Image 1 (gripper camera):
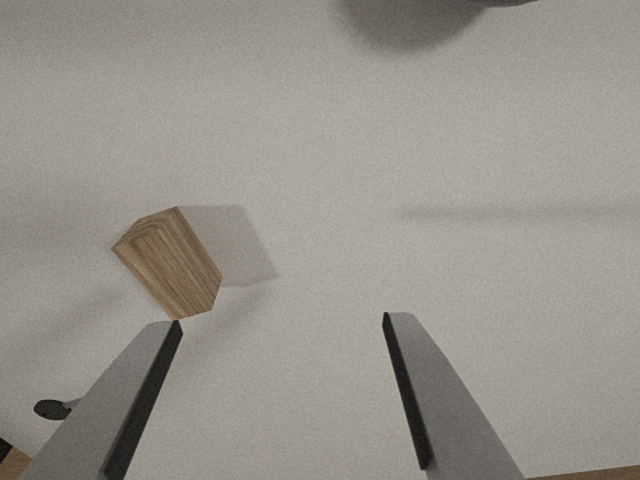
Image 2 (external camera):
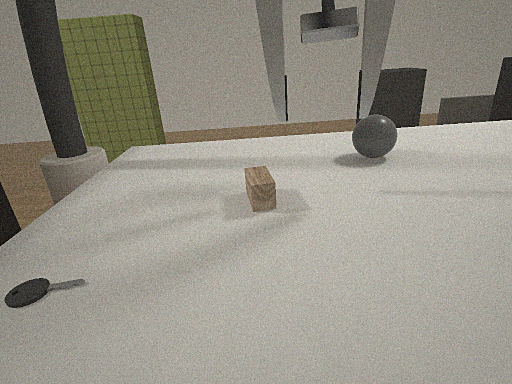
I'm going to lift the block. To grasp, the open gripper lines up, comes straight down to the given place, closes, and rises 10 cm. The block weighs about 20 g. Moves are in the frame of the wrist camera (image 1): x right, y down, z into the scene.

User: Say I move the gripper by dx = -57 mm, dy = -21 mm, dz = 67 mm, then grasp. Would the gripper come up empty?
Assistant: No.

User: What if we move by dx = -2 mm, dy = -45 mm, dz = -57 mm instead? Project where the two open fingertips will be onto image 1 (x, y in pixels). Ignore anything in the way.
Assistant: [0, 127] and [445, 119]
